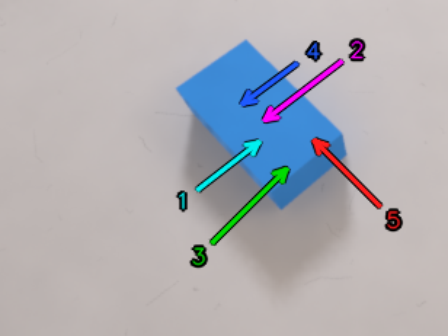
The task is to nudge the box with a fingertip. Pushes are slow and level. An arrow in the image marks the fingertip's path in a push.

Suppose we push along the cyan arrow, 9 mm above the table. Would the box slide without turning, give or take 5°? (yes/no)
no
